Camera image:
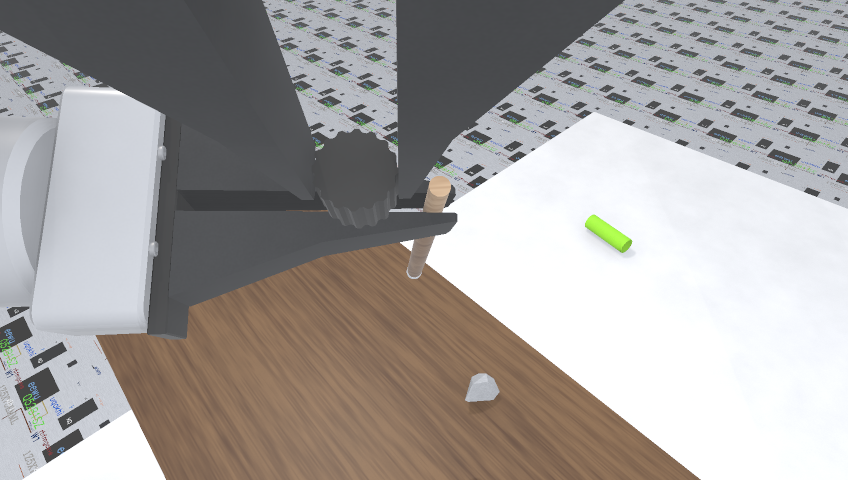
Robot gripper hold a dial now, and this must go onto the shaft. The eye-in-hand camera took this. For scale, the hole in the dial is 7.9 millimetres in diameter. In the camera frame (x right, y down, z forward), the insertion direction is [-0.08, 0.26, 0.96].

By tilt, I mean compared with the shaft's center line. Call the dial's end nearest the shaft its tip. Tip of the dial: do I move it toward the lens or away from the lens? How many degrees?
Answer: Toward the lens, 1.9°

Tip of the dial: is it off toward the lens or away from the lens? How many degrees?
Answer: Away from the lens, 1.9°

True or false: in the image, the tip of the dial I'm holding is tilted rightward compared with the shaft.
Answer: True

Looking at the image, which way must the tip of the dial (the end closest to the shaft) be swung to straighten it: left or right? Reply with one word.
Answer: left

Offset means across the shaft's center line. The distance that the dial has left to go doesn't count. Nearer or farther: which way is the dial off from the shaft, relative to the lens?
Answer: Nearer

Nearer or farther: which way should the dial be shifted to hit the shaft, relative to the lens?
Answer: Farther

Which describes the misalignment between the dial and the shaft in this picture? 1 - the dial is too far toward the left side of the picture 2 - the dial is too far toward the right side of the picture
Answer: 1

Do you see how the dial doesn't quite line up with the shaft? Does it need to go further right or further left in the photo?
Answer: It needs to go further right.
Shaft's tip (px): (440,186)
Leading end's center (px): (360,191)
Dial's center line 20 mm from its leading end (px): (355,170)
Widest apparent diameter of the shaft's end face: 22 px
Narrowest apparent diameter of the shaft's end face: 21 px
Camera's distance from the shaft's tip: 17.6 cm
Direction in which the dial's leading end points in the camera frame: [-0.05, 0.23, 0.97]
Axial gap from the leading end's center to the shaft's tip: 2.6 mm
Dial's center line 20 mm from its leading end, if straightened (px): (357,168)
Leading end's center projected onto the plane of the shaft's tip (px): (360,193)
